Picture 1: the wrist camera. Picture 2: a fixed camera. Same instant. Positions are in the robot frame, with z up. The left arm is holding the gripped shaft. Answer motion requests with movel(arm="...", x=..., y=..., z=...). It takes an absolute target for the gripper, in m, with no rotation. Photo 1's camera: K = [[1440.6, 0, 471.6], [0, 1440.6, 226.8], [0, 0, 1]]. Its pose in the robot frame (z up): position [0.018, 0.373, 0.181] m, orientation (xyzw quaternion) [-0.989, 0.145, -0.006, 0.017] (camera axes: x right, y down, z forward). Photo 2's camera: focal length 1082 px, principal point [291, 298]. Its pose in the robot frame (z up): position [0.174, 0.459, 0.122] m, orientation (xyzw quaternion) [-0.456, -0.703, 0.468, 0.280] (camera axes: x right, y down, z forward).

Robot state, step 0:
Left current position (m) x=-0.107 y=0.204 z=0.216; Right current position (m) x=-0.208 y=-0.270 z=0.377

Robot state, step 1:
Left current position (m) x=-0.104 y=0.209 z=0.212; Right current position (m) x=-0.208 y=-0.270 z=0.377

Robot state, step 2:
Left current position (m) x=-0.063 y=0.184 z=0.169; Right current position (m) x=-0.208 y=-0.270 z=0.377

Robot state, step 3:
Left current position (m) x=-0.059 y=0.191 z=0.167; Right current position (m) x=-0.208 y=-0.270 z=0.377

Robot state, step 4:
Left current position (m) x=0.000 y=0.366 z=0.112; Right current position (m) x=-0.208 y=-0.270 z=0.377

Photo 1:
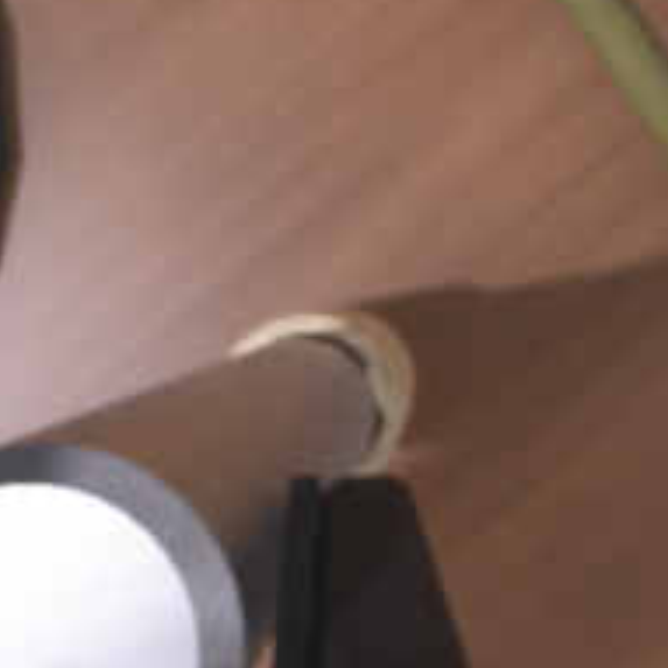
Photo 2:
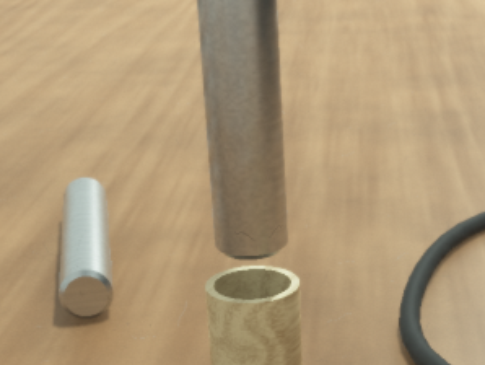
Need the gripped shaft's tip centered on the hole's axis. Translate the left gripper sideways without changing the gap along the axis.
movel(arm="left", x=0.000, y=0.366, z=0.112)
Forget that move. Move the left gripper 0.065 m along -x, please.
movel(arm="left", x=-0.065, y=0.366, z=0.112)
